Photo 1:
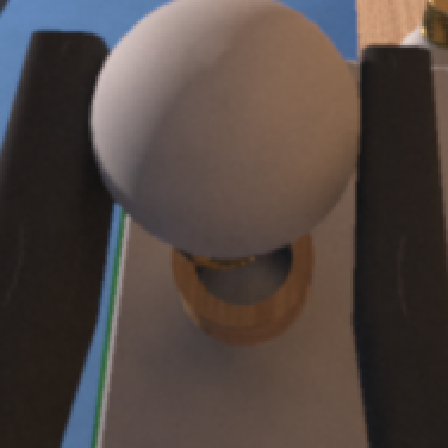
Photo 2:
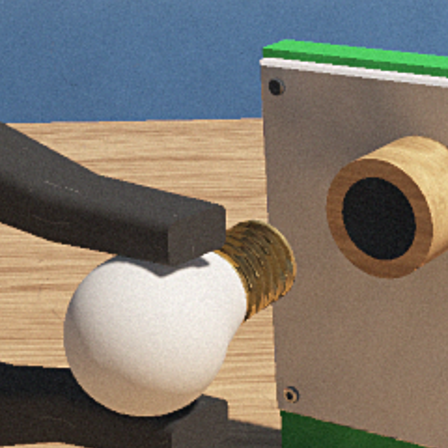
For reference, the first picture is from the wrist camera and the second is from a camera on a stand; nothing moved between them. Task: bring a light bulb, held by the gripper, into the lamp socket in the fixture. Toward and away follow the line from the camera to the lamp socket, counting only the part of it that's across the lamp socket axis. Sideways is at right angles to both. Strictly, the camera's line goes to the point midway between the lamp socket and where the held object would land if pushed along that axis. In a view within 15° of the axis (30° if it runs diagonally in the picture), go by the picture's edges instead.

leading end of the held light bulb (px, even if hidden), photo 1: (220, 217)
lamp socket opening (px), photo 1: (243, 257)
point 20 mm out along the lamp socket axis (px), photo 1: (241, 225)
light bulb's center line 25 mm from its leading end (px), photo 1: (226, 158)
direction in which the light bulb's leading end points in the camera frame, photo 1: [-0.21, 0.33, 0.92]
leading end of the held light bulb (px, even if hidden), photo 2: (263, 257)
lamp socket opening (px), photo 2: (378, 218)
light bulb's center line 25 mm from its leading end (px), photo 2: (183, 308)
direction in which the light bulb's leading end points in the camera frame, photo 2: [0.57, -0.29, 0.77]
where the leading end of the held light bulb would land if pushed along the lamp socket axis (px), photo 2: (362, 205)
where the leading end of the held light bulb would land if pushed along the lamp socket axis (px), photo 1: (229, 277)
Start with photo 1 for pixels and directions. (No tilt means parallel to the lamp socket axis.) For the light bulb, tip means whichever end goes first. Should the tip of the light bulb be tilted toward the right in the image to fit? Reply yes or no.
yes
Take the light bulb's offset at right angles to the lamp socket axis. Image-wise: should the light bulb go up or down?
Up
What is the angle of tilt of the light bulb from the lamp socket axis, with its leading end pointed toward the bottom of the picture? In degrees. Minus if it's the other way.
-1
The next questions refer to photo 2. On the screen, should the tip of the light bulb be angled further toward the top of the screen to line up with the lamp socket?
No
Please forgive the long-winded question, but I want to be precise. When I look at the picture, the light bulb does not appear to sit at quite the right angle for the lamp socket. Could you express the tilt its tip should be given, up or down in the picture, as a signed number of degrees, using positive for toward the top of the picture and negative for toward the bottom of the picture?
-3°
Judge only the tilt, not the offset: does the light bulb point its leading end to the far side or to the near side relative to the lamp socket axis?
near side
